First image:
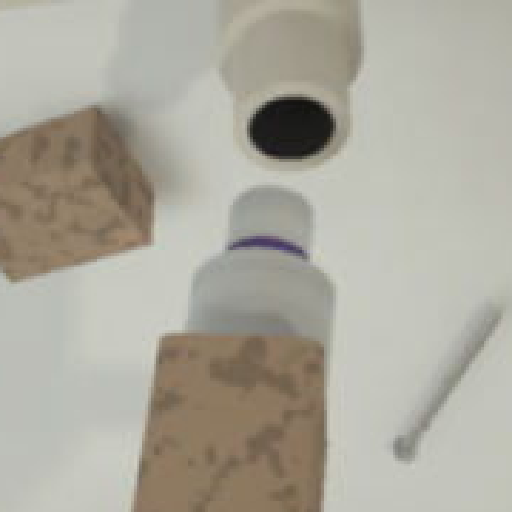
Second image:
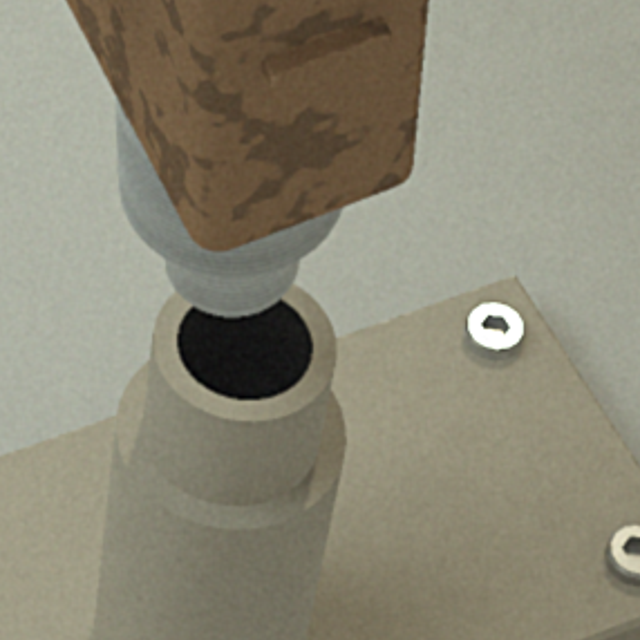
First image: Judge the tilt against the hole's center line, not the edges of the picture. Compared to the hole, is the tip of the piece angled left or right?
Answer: Right.
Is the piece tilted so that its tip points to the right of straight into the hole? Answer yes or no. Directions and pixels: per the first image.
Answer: yes
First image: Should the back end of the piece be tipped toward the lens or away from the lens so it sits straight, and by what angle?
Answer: Toward the lens, 3°
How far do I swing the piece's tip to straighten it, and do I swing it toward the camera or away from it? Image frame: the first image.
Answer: 3°, away from the camera
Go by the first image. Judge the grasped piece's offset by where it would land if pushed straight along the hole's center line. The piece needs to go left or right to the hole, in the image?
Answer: Right
